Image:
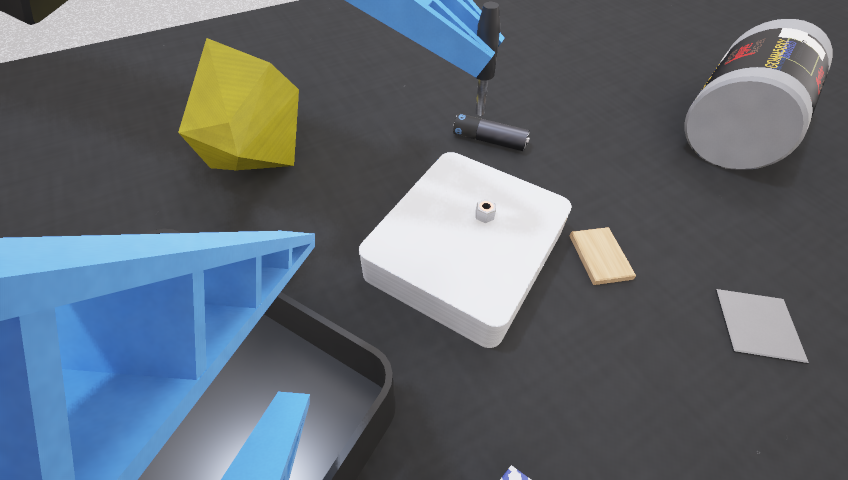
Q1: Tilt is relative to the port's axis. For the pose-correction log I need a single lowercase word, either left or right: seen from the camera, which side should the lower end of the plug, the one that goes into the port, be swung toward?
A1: left
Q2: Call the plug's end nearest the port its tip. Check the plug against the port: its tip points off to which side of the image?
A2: Right
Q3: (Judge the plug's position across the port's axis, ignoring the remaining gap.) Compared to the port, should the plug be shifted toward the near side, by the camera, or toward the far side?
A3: Toward the near side, 1 mm.
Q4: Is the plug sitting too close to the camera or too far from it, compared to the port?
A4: Too far
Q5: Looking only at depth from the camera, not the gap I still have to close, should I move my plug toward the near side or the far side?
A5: Toward the near side.
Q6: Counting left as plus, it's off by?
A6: 10 mm
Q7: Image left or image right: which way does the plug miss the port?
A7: Image left
